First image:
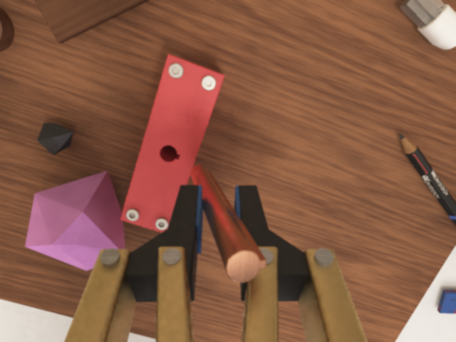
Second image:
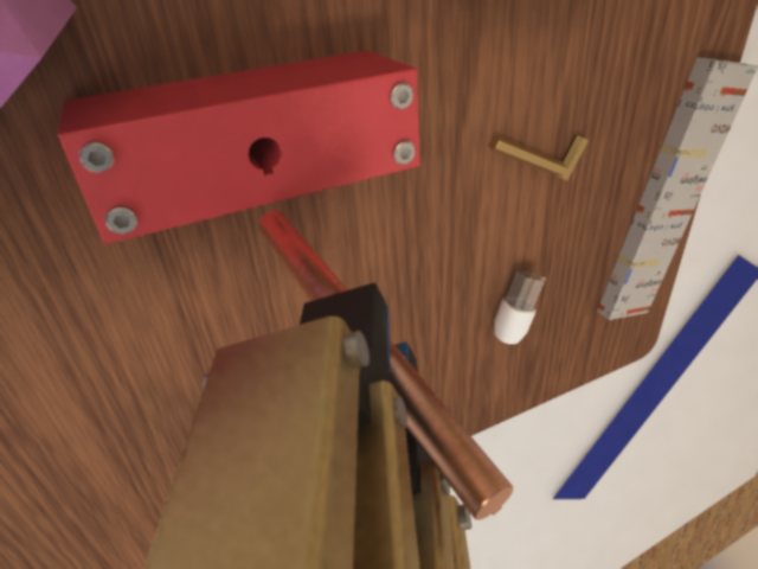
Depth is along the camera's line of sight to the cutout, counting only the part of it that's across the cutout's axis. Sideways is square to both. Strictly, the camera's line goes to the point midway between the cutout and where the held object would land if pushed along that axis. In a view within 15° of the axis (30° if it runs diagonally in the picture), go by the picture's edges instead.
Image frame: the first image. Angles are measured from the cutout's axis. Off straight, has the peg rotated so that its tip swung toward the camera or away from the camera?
Away from the camera
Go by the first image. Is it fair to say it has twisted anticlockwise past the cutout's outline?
Yes
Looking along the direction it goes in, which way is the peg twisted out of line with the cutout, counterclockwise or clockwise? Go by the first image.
It's twisted 19.1° counterclockwise out of line.
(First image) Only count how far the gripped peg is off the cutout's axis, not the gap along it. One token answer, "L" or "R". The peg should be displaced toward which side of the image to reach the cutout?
L
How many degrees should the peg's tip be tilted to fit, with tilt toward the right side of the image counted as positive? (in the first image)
8.2°
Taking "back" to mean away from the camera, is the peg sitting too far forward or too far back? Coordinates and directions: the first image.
too far back
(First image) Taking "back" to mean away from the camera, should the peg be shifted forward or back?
forward
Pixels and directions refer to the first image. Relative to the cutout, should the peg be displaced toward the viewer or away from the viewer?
Toward the viewer
